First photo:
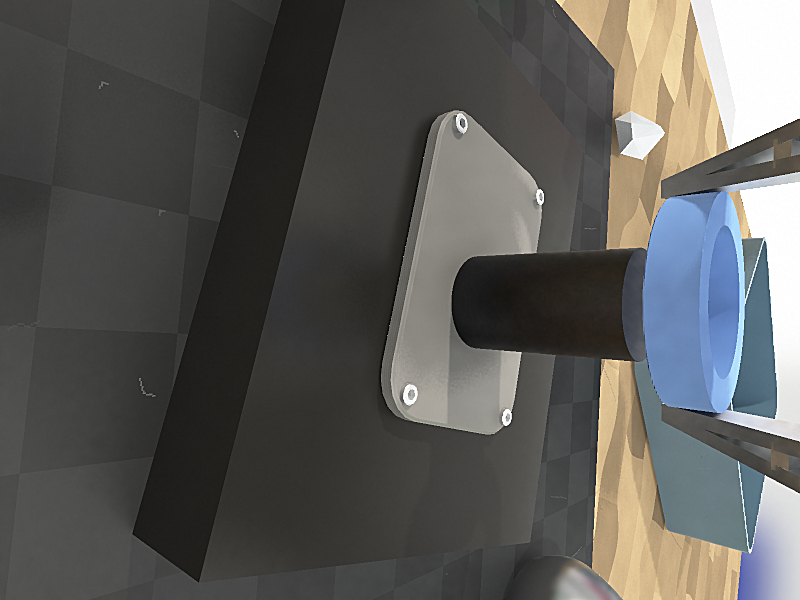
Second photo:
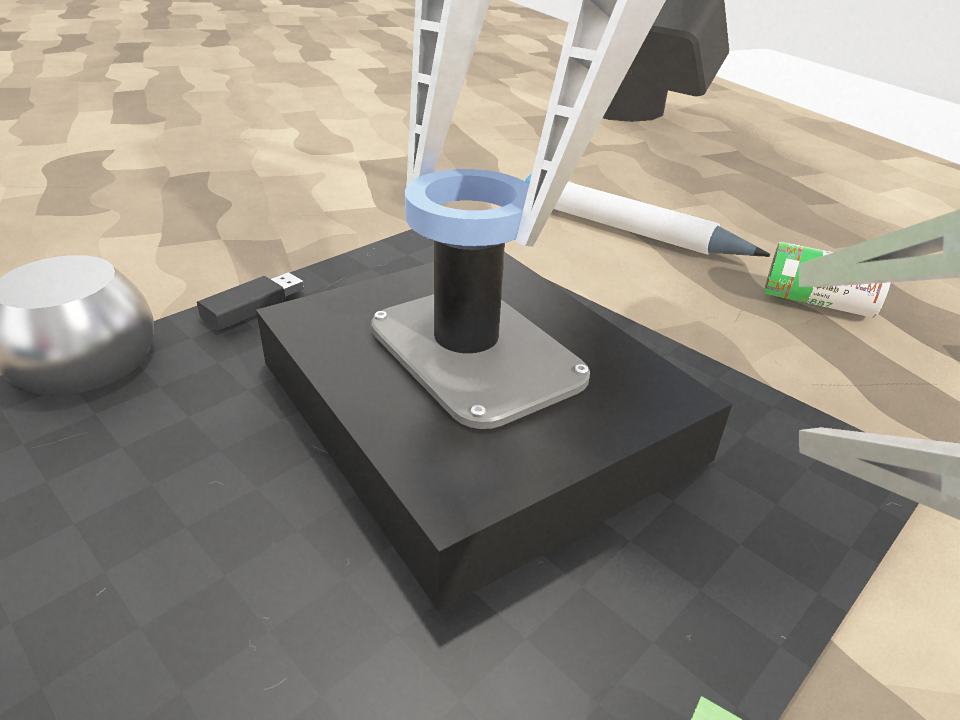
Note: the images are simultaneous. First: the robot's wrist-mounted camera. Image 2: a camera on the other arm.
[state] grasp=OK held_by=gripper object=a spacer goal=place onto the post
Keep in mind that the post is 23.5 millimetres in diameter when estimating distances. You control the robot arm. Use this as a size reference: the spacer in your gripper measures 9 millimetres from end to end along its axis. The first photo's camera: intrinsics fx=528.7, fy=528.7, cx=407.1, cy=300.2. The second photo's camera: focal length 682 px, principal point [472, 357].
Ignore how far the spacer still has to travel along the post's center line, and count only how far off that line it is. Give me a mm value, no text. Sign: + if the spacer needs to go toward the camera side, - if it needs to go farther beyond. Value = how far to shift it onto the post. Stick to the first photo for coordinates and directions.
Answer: 1.0
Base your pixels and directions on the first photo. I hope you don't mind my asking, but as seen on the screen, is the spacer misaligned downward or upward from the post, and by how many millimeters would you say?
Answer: Upward, 0.7 mm
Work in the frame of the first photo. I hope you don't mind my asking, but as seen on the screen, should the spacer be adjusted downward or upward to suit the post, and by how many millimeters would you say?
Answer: Downward, 0.7 mm
